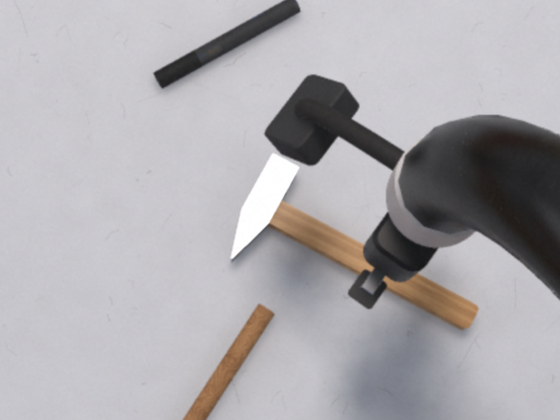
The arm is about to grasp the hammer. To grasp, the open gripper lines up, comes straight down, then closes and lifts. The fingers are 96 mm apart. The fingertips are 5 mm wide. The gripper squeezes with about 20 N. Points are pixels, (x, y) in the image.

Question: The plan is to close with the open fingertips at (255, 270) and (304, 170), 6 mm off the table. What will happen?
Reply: It's held firmly, and lifts cleanly.
